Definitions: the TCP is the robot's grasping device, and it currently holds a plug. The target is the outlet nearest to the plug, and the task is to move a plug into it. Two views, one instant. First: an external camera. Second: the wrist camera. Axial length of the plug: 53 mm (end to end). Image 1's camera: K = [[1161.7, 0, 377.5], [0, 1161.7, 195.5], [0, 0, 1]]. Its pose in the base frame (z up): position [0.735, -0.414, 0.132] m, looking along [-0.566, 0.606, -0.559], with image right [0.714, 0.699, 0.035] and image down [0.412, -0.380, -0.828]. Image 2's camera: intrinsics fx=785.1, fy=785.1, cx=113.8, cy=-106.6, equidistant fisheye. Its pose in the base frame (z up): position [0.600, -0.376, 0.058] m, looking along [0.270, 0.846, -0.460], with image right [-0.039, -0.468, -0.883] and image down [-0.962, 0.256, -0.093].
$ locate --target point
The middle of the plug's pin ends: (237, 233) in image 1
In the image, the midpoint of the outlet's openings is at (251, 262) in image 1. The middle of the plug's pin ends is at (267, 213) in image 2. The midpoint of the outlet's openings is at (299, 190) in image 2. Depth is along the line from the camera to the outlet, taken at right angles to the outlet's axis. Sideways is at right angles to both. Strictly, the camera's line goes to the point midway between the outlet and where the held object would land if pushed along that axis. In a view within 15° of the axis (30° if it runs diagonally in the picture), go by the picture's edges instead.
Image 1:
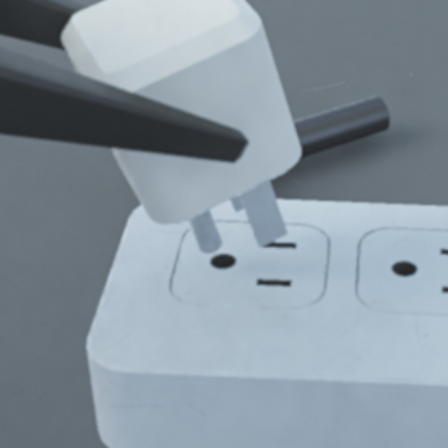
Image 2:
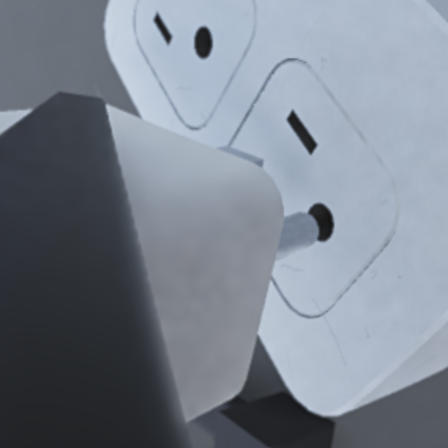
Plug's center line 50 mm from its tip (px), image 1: (160, 32)
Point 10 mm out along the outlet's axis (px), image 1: (250, 222)
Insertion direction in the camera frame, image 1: [-0.03, 0.83, 0.56]
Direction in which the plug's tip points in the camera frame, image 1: [0.19, 0.72, 0.67]
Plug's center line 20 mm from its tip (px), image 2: (162, 247)
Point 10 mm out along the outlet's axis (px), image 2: (240, 199)
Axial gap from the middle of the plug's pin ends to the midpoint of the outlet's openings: 0.007 m
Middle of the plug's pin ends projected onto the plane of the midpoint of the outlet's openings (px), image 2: (307, 206)
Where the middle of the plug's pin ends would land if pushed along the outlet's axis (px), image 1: (239, 260)
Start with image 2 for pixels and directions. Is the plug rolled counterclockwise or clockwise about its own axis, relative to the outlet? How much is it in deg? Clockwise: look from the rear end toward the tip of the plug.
Counterclockwise, 28.3 deg
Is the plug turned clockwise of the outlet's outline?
No.
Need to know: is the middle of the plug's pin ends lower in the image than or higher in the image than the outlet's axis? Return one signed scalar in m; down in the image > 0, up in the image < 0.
0.002
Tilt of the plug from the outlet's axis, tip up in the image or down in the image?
Up
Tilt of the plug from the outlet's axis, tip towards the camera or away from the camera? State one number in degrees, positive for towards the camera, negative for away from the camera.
-14.7
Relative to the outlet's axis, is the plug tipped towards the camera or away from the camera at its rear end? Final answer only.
Towards
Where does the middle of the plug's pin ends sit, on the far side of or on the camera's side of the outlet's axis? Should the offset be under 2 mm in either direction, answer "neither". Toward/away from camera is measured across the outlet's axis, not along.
neither
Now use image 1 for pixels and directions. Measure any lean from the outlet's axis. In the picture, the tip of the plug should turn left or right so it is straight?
left
